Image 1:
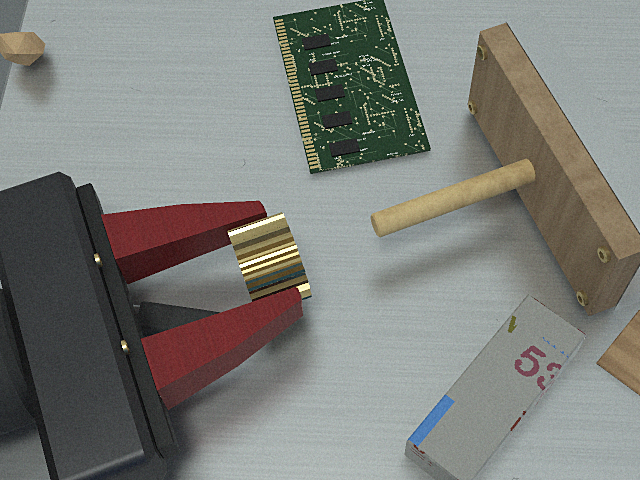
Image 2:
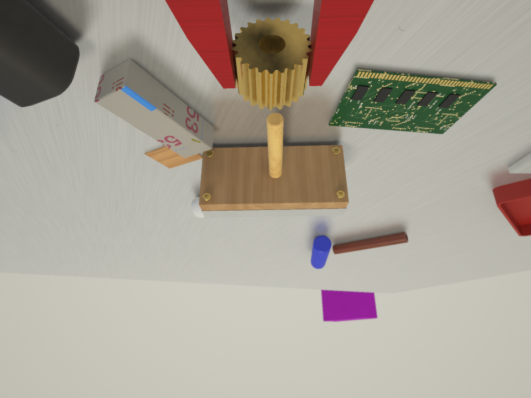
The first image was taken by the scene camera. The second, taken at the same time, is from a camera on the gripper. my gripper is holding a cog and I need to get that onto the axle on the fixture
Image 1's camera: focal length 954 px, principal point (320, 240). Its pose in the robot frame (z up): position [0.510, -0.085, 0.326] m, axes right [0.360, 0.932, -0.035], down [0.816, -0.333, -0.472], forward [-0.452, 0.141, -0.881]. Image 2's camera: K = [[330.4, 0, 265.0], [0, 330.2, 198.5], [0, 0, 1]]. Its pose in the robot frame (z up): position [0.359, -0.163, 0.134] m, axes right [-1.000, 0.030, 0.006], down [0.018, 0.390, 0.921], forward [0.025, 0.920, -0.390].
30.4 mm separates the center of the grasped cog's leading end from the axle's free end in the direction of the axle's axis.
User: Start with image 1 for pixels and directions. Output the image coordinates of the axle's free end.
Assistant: (374, 226)
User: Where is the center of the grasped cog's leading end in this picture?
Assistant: (296, 254)
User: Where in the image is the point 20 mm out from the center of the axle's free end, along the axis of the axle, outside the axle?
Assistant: (322, 244)
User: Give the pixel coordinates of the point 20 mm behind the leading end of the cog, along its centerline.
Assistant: (242, 273)
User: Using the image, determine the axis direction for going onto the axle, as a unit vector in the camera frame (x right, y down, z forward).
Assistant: [0.93, -0.33, 0.14]
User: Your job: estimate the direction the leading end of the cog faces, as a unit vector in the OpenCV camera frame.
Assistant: [0.94, -0.33, 0.09]
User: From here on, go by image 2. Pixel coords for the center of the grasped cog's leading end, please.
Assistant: (271, 82)
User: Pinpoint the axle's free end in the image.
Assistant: (275, 118)
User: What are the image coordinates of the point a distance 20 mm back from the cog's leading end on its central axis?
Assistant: (272, 44)
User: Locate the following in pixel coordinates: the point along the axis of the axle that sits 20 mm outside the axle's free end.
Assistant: (274, 93)
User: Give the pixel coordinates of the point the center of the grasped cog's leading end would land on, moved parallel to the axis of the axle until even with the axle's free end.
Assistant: (272, 123)
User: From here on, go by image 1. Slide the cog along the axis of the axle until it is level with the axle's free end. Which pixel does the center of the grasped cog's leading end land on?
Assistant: (376, 225)
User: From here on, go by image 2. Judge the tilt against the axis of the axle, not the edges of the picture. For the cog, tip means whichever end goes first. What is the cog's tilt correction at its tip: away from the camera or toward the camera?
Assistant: The tip needs 2.5° away from the camera.
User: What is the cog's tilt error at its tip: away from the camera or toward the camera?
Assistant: The tip is off by 2.5° toward the camera.
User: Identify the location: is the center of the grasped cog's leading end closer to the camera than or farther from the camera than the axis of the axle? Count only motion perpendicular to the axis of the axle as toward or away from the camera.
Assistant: closer
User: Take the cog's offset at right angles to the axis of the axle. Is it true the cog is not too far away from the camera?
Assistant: Yes
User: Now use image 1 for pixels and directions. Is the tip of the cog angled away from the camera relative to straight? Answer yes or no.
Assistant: no
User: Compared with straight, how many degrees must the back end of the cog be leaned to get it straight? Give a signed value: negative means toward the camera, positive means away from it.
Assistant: -3.0°
